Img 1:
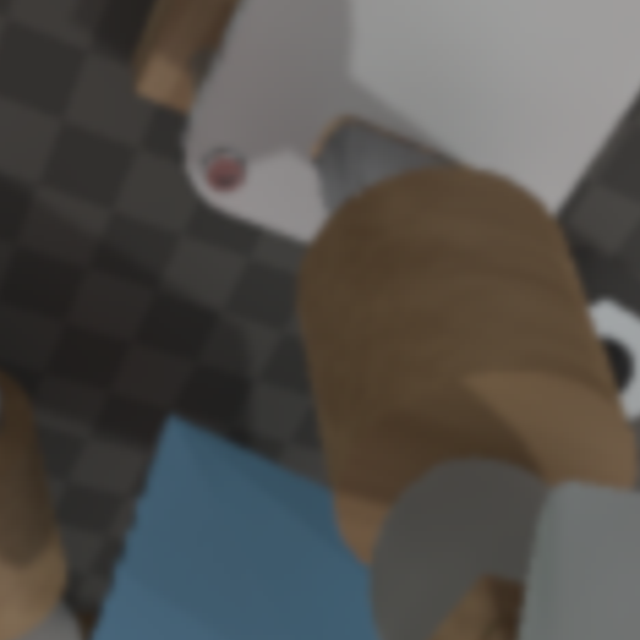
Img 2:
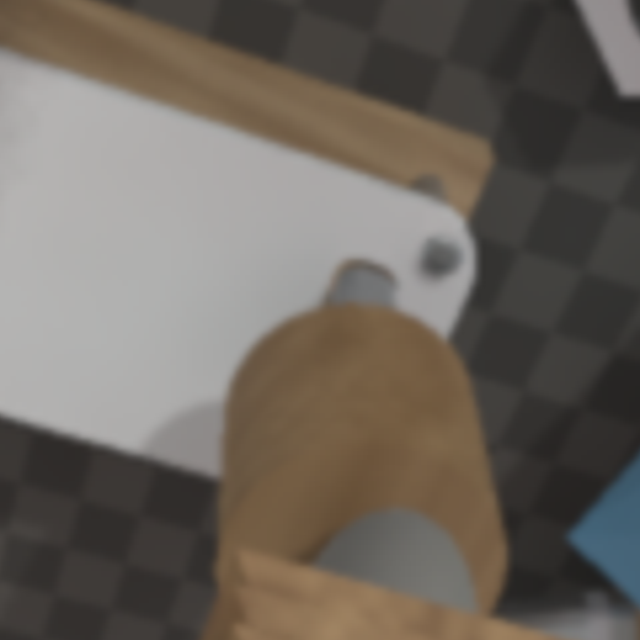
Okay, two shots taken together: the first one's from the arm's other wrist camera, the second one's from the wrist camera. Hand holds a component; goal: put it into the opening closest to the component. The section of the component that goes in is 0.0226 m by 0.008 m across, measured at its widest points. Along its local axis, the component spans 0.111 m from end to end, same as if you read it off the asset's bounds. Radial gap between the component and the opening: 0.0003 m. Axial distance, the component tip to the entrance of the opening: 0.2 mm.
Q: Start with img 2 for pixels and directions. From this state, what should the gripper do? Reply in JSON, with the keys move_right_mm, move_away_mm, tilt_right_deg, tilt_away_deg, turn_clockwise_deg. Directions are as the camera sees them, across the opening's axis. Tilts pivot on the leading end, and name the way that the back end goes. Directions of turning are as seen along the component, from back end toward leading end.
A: {"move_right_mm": 0.0, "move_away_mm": 0.0, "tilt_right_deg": 0, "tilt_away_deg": 0, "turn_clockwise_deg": 0}
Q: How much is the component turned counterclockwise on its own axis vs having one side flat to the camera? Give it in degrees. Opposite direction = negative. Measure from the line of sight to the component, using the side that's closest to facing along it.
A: -25.3
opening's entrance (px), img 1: (403, 173)
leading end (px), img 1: (403, 174)
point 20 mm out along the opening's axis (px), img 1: (431, 277)
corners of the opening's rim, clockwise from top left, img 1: (334, 107), (500, 178), (465, 233), (302, 168)
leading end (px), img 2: (341, 342)
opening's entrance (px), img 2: (341, 341)
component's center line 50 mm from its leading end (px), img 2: (359, 549)
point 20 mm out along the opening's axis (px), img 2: (347, 414)
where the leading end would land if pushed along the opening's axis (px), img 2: (341, 341)
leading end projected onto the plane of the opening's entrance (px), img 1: (403, 173)
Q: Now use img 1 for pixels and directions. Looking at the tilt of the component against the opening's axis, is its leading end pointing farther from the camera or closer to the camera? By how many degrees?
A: 0.0°
